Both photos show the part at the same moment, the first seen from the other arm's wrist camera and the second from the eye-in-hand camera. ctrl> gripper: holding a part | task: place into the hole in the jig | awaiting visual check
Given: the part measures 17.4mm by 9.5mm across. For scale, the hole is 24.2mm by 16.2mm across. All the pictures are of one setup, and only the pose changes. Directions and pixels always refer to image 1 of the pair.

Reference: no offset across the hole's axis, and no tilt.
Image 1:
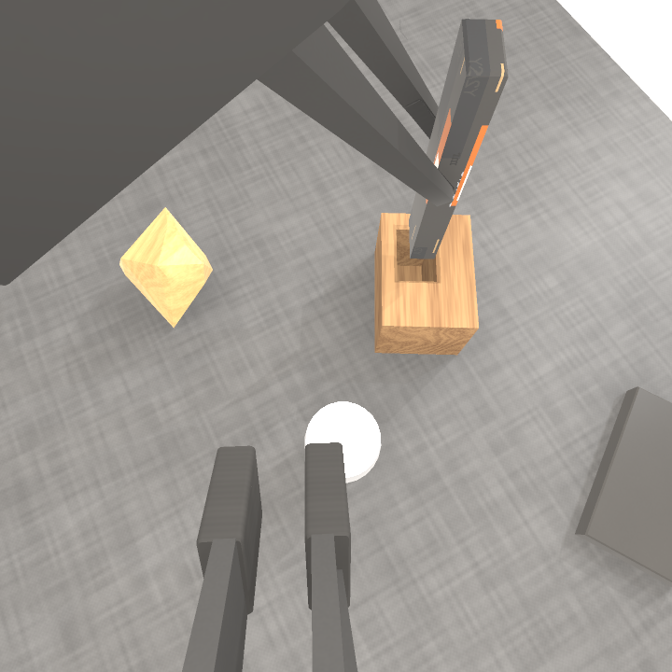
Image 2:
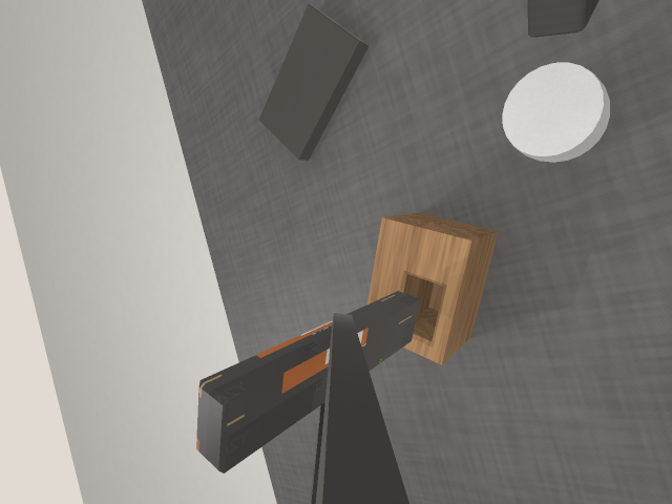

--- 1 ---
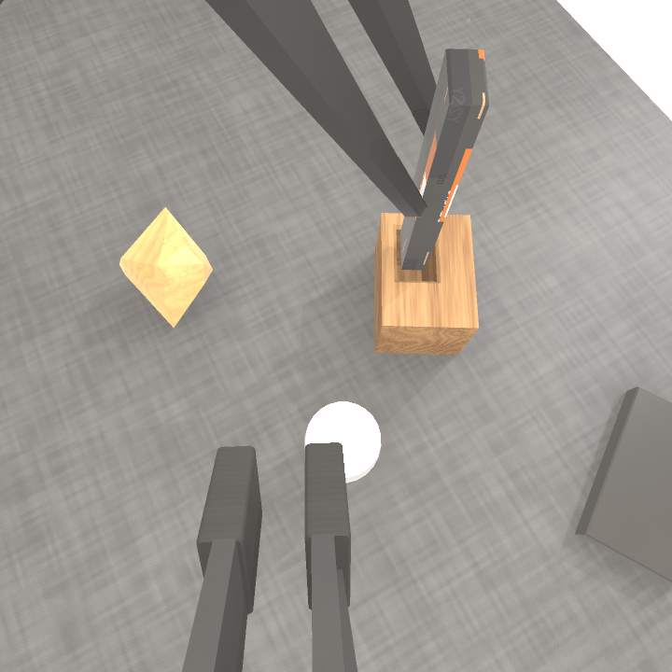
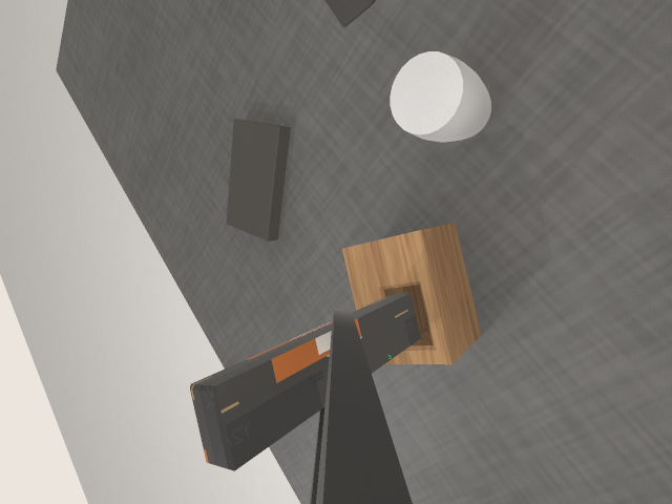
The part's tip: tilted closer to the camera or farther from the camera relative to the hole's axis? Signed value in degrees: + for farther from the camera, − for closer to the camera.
0

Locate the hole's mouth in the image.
(416, 253)

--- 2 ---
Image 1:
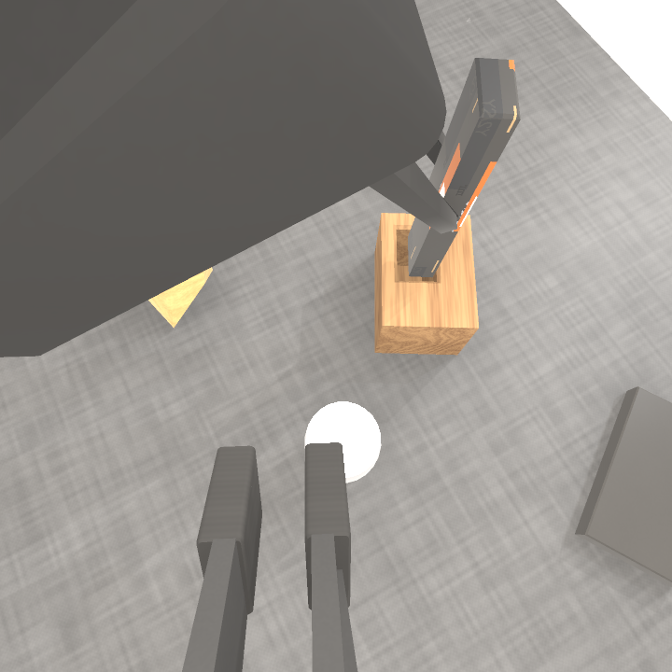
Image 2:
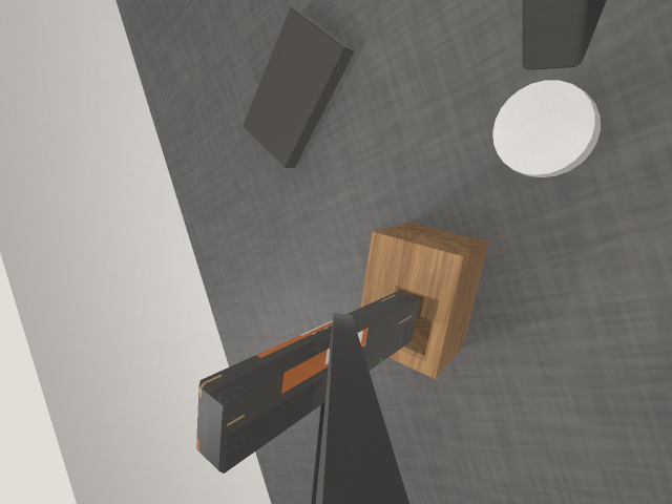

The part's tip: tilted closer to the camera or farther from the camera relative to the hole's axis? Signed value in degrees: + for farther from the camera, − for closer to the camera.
+1

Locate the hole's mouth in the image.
(416, 253)
